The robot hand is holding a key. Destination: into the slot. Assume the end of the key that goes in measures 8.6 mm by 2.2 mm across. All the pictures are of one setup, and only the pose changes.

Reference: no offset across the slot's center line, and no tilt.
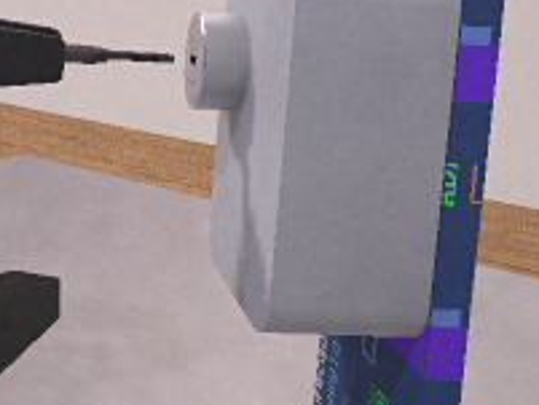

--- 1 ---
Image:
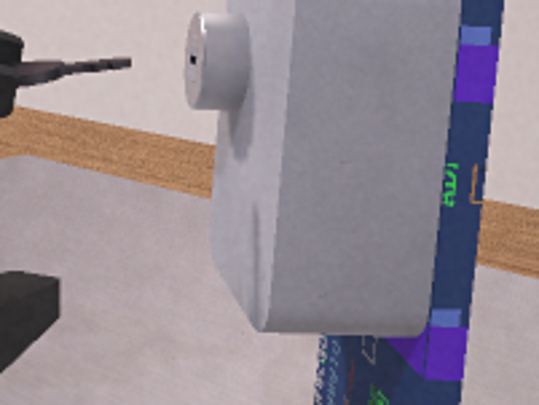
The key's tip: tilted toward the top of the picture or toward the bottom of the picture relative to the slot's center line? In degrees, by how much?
Up, 9 degrees

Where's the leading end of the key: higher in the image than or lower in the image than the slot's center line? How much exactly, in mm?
Lower, 2 mm

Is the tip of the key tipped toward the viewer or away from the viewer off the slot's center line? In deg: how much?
Toward, 13 degrees

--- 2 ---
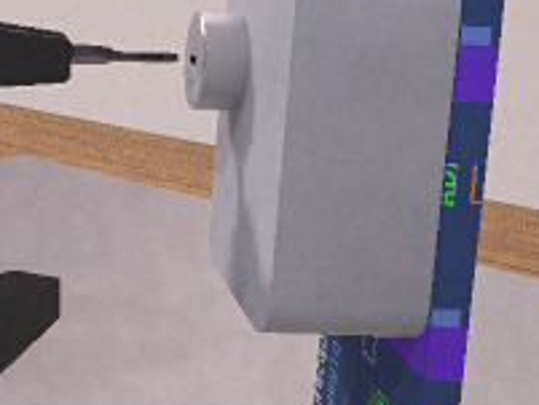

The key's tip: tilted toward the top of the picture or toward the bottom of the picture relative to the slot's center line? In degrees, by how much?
Up, 2 degrees

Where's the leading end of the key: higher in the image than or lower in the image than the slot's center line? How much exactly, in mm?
0 mm

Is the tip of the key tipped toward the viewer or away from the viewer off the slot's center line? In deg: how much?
0 degrees
